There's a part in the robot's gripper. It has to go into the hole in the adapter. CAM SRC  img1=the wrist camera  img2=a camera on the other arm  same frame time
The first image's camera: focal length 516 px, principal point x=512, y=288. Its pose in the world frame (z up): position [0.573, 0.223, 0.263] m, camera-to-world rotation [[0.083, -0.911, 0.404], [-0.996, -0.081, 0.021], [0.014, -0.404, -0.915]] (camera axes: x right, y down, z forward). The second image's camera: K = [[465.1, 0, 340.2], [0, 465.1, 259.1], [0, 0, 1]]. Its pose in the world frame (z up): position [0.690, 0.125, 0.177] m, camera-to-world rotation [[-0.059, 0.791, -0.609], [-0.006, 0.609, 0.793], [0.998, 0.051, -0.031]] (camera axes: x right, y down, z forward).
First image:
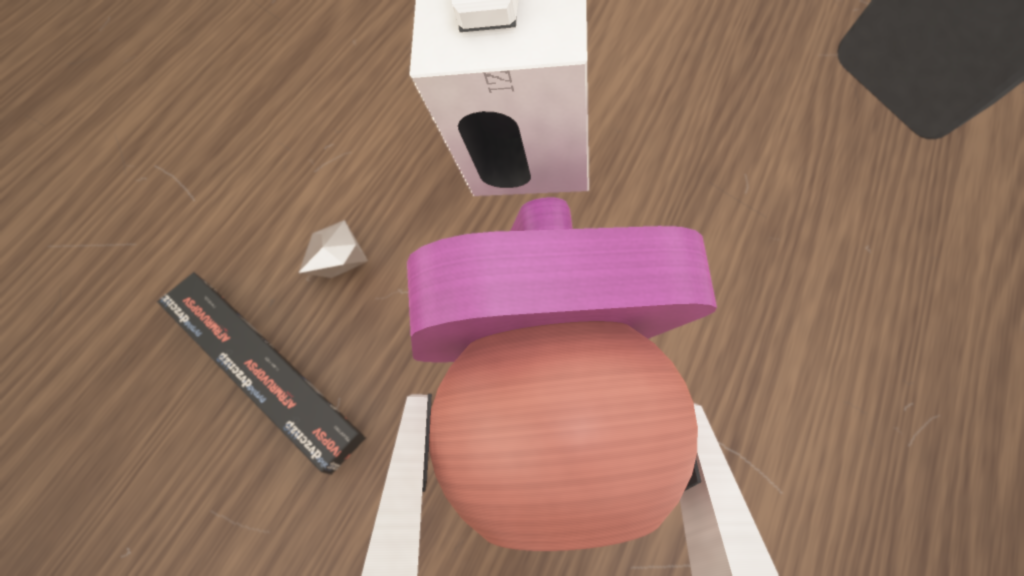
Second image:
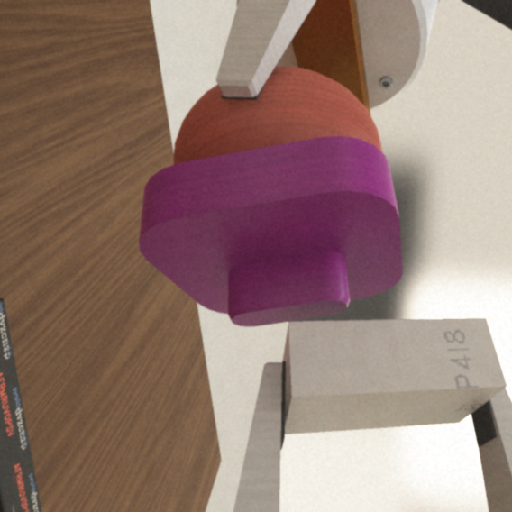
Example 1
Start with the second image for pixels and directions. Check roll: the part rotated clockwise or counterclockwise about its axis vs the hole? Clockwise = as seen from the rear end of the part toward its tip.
clockwise

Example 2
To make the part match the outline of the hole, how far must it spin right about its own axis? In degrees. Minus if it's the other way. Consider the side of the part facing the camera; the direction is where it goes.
+18

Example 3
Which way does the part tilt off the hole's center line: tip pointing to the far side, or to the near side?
far side

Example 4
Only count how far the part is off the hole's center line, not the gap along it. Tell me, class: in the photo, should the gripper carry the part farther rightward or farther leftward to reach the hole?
It should carry it farther rightward.

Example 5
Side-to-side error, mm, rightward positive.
-16.2 mm

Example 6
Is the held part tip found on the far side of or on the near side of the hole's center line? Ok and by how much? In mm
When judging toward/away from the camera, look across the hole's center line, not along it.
8.6 mm to the near side

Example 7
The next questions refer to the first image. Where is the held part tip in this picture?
x=534, y=223

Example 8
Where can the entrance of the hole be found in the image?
x=497, y=155

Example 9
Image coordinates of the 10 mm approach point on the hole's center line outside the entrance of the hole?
x=496, y=201

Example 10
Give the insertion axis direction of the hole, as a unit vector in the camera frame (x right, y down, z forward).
[0.02, -0.97, 0.25]

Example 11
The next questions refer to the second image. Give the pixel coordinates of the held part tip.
x=289, y=314

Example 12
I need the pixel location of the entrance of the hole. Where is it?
x=360, y=352

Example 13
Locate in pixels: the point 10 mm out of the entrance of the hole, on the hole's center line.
x=355, y=316

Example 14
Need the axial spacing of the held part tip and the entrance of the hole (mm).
8.0

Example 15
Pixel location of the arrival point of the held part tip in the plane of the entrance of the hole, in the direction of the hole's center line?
x=290, y=345

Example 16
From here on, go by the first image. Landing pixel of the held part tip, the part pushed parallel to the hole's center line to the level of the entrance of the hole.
x=534, y=191

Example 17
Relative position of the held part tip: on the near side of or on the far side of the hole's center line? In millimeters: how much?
16.4 mm to the far side

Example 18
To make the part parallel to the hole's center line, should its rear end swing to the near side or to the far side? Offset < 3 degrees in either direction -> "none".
none
